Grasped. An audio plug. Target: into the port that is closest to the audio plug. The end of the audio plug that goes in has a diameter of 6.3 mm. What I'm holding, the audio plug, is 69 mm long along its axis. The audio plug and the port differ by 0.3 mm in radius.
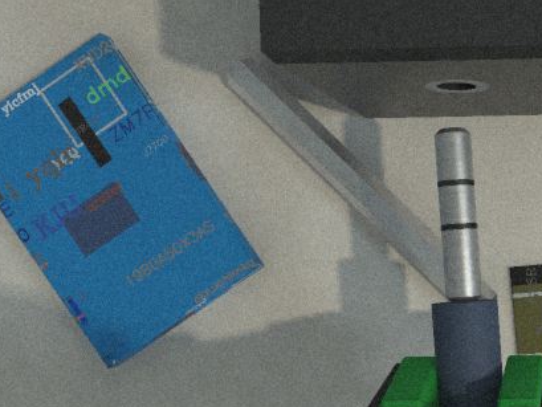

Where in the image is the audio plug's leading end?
(452, 129)
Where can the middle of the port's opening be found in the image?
(456, 86)
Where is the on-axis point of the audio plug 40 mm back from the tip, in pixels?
(468, 358)
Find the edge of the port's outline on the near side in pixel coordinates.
(456, 82)
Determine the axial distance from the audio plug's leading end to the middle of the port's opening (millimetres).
7.4 mm
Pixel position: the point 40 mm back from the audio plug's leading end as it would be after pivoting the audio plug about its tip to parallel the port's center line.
(457, 358)
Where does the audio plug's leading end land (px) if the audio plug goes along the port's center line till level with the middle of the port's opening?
(451, 86)
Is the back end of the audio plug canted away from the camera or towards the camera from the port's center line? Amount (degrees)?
Towards, 1°
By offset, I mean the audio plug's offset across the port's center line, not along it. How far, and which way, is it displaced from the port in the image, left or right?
0.9 mm left
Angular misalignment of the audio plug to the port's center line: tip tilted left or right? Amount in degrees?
Left, 3°
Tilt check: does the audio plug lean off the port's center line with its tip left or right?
Left
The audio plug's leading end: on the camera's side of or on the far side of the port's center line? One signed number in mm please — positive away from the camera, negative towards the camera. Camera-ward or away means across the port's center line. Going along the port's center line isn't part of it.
+0.2
